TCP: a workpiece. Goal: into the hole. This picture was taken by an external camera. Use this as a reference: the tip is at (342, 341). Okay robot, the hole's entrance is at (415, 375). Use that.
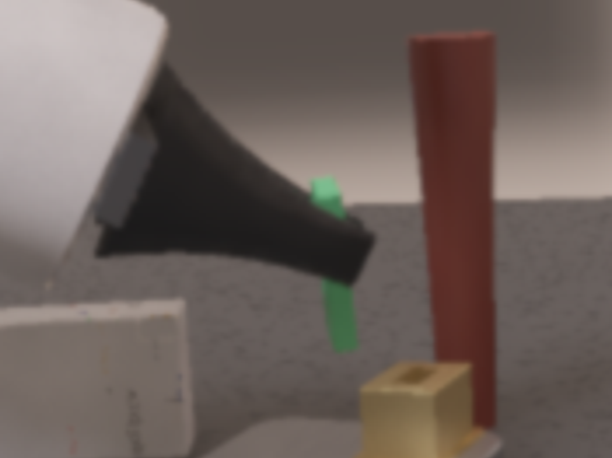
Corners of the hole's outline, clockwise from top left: (390, 382), (412, 367), (440, 368), (419, 384)
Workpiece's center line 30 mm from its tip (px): (328, 213)
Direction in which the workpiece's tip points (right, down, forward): [0.10, 0.93, 0.36]
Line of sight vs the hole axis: 75°
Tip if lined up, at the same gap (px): (413, 336)
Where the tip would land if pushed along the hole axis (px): (344, 380)

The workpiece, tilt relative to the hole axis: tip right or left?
Right

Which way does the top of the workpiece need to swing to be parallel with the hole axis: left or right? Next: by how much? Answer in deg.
Right, 2°

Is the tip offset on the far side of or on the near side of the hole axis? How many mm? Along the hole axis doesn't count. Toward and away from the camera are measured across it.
Can't tell exactly from this view: probably between 6 mm to the near side and 7 mm to the far side. A closer look or another angle would help.

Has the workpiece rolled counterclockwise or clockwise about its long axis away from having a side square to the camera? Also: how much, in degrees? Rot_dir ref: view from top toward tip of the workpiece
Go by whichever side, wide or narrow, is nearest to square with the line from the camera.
Can't tell exactly from this view: probably between 16° clockwise and 14° counterclockwise. A closer look or another angle would help.

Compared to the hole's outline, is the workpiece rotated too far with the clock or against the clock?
against

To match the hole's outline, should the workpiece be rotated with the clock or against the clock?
with

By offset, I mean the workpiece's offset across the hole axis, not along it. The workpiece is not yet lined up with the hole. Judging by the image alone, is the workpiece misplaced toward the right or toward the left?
Toward the left

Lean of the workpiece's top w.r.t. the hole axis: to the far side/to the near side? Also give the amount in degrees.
Near side, 11°
